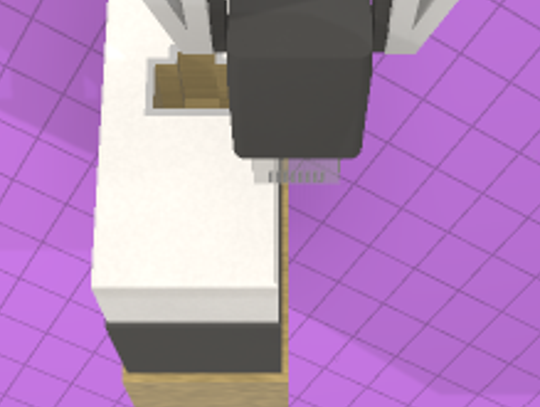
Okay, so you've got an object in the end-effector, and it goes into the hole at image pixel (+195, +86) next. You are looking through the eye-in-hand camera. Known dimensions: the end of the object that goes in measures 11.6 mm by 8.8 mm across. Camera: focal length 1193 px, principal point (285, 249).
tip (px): (296, 162)
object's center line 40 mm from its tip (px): (299, 4)
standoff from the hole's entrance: 8 mm
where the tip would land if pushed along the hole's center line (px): (295, 185)
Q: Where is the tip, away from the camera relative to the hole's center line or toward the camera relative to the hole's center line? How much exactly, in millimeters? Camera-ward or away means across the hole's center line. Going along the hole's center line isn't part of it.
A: toward, 17 mm
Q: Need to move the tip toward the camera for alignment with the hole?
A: no
